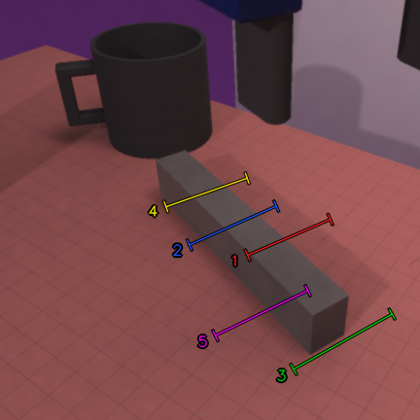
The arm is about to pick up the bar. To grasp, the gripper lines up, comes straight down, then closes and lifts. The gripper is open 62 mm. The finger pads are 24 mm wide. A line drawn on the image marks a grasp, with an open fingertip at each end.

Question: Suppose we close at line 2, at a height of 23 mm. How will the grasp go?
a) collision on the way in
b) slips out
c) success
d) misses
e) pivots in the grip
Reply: c
